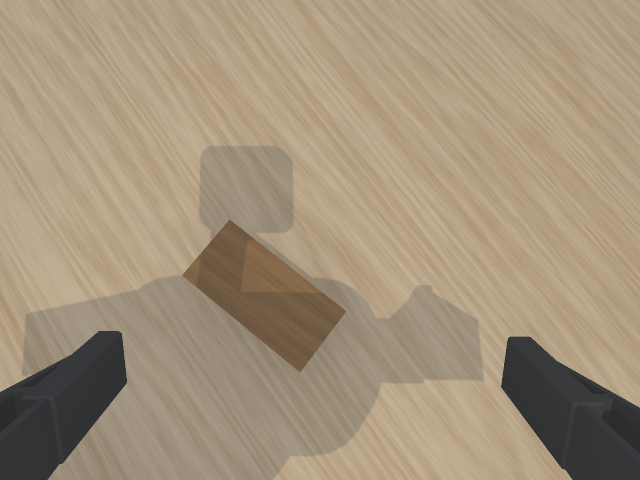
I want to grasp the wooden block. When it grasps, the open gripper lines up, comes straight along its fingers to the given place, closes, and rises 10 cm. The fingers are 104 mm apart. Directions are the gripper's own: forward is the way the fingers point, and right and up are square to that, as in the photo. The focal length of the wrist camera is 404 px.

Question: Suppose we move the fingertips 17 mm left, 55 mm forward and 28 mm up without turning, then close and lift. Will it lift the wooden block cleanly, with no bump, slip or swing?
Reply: No
